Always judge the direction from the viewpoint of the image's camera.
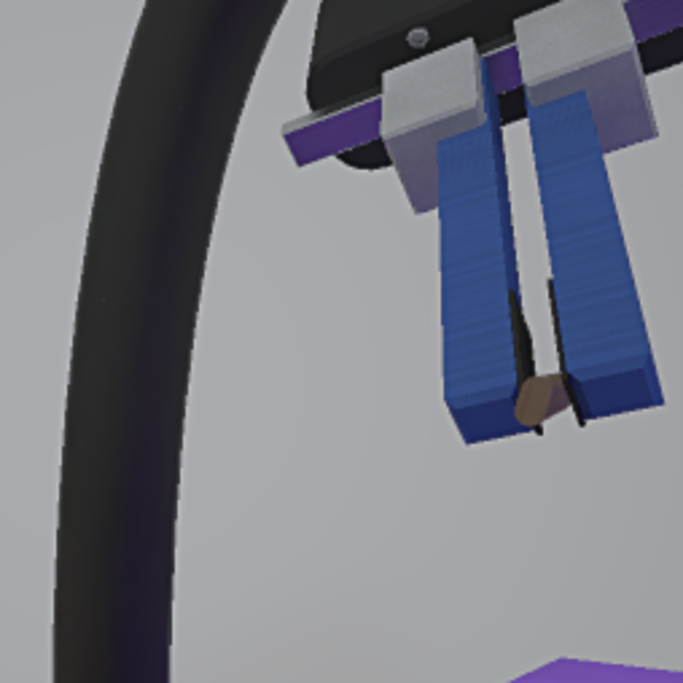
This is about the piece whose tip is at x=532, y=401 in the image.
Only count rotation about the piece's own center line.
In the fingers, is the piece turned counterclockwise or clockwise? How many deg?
Clockwise, 30.0 deg
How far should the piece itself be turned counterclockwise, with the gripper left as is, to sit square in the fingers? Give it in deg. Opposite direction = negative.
30.0
